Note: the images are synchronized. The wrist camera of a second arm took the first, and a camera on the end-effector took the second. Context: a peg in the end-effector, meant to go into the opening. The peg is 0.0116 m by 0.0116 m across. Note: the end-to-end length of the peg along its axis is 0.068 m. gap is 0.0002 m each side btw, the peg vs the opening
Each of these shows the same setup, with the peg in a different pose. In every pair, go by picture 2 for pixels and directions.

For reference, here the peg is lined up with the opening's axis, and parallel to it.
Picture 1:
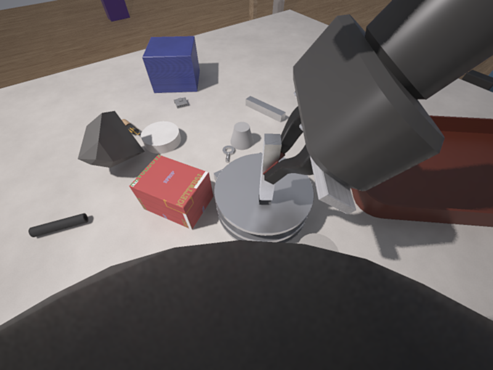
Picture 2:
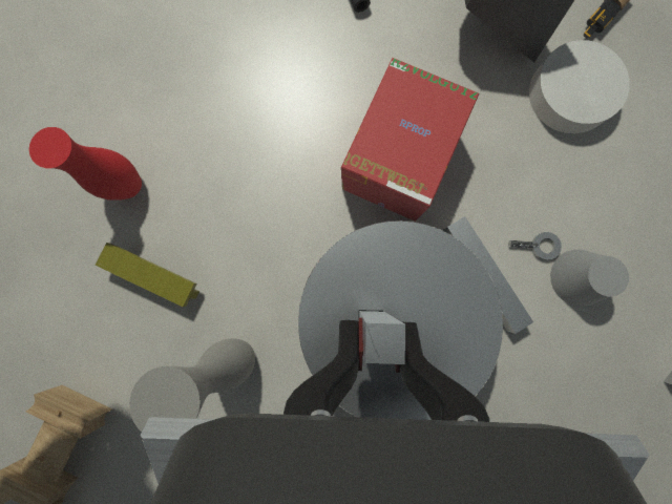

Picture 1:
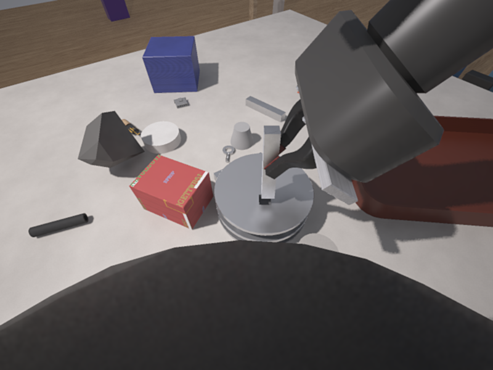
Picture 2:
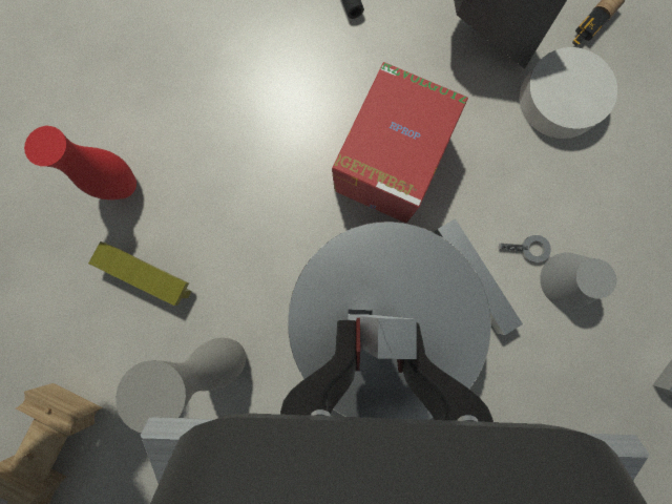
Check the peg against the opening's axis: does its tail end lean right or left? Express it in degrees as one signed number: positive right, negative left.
8

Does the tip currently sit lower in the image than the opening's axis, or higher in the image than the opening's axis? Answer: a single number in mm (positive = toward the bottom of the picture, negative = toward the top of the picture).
1.7

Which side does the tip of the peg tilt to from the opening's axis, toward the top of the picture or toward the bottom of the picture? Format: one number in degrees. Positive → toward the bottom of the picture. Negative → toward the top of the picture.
1

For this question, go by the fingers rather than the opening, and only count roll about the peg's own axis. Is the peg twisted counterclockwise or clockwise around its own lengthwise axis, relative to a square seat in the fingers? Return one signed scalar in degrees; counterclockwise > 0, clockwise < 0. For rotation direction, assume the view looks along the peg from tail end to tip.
0

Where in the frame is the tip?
(360, 327)

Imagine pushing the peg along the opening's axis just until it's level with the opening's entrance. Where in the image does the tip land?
(359, 325)

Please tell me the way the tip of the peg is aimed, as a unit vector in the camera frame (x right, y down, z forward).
[-0.11, 0.15, 0.98]

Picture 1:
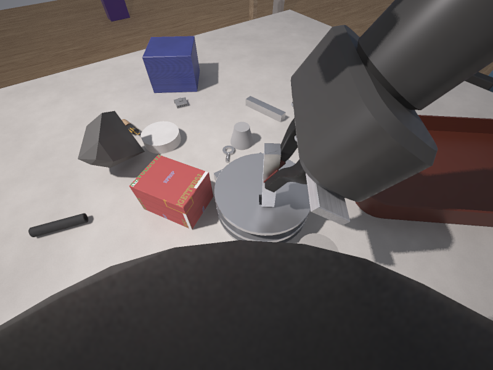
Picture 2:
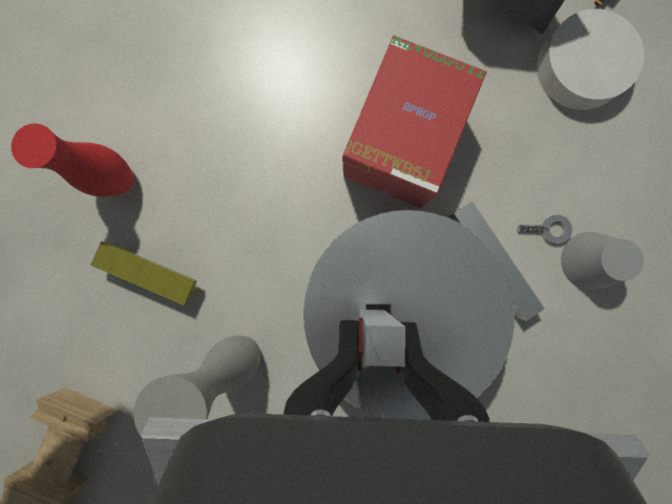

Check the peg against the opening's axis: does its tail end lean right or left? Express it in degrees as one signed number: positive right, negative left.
0

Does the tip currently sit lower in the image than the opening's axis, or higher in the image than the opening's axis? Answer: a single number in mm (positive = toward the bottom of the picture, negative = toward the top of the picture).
2.4

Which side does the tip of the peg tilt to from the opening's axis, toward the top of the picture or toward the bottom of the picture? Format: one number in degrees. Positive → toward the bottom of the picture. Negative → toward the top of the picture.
2

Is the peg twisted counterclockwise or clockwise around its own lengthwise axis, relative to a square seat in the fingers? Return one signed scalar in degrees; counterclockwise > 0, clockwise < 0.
0

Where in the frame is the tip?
(371, 322)

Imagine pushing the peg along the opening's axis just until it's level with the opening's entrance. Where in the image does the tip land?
(371, 321)

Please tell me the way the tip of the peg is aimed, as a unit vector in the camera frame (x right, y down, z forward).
[0.02, 0.09, 1.00]
